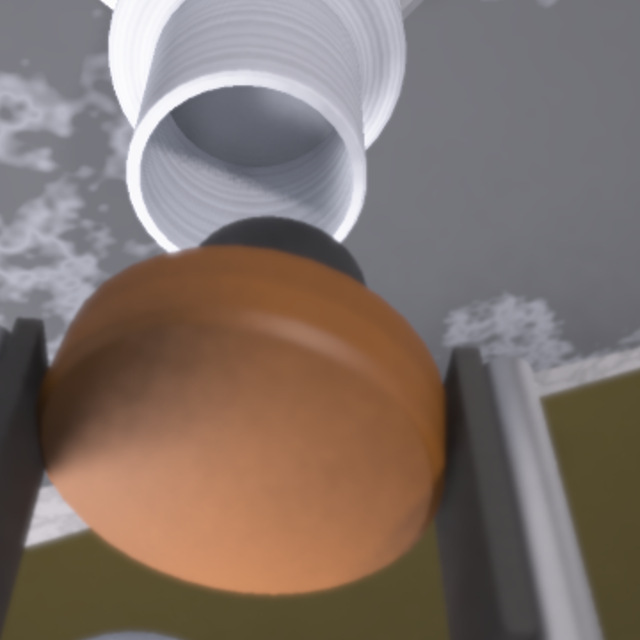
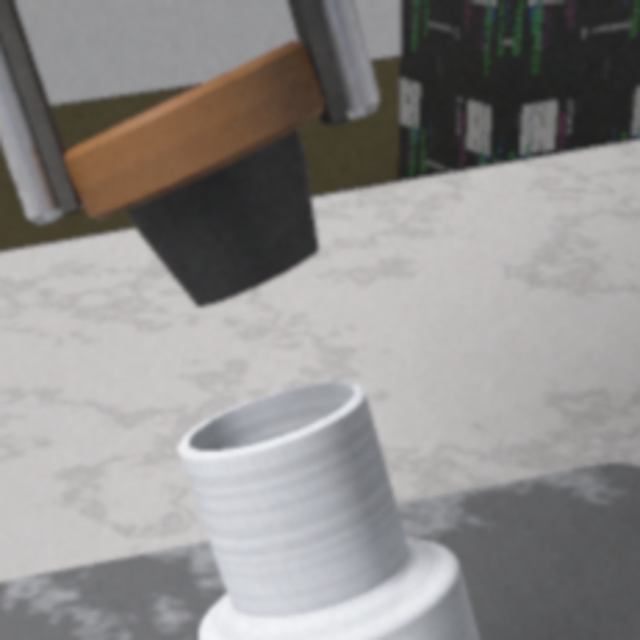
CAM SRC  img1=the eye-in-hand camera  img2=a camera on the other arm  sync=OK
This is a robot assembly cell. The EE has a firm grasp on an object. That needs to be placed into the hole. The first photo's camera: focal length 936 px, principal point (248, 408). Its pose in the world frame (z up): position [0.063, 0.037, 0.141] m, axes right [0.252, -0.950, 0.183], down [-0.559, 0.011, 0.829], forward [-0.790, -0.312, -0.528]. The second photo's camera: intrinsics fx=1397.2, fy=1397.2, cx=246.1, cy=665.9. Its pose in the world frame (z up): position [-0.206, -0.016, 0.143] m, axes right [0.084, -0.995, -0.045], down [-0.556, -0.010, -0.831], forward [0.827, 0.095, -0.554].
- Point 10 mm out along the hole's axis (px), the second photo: (250, 353)
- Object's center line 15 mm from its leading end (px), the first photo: (253, 389)
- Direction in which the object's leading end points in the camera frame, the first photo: [0.16, -0.69, 0.70]
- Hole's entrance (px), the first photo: (246, 186)
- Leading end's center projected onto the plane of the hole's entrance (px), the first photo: (280, 189)
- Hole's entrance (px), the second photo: (270, 416)
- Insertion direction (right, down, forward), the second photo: [0.30, 0.87, 0.40]
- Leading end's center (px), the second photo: (257, 276)
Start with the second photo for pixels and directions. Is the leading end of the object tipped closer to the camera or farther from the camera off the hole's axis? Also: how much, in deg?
1.1° closer
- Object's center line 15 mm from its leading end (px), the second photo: (213, 176)
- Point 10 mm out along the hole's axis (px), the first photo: (241, 234)
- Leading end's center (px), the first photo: (275, 294)
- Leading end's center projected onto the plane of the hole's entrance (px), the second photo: (296, 408)
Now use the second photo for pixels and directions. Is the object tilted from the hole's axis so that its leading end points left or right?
Right
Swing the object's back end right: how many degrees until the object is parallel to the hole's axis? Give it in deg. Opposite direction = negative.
6.9
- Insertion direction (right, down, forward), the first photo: [0.05, -0.72, 0.69]
